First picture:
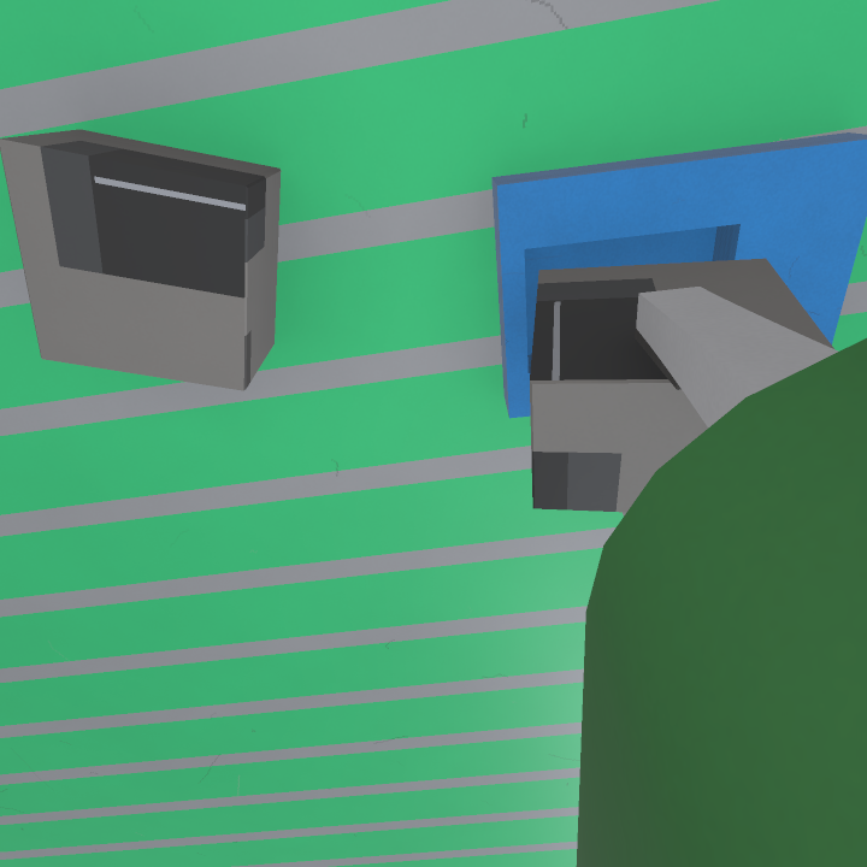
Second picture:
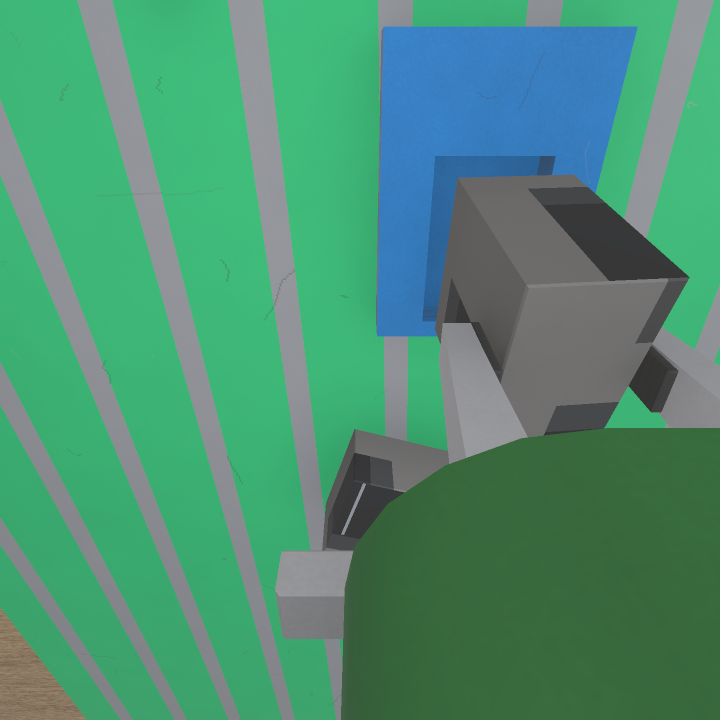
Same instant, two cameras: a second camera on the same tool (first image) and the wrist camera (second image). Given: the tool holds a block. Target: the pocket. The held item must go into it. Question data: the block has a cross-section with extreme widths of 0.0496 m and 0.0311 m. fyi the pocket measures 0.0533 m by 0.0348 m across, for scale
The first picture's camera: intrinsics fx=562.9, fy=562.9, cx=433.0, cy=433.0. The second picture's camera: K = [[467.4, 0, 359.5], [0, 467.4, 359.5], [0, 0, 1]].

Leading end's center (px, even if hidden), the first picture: (641, 324)
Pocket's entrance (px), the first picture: (626, 303)
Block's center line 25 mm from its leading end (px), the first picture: (653, 378)
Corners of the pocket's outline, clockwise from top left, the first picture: (524, 249), (740, 223), (719, 353), (528, 373)
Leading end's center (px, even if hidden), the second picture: (496, 259)
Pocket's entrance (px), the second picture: (482, 246)
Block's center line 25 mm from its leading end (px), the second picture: (526, 309)
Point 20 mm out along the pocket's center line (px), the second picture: (498, 268)
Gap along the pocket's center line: 12.4 mm
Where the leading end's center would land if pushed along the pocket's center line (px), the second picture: (486, 246)
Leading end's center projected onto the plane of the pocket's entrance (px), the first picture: (626, 308)
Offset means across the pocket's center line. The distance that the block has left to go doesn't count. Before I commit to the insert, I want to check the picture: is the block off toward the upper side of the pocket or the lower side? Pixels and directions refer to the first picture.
It's off toward the lower side in the picture.
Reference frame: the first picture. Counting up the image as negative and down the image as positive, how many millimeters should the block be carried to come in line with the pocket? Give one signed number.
-1.2 mm
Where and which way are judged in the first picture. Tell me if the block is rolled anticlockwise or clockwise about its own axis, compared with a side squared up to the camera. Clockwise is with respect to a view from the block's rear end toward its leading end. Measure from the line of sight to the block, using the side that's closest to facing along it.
Clockwise
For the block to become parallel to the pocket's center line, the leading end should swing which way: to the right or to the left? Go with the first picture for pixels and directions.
Left
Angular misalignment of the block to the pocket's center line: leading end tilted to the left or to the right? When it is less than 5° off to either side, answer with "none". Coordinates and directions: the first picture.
Right
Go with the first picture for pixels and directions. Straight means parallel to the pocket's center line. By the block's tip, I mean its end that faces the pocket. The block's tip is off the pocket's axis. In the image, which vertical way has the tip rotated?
Up
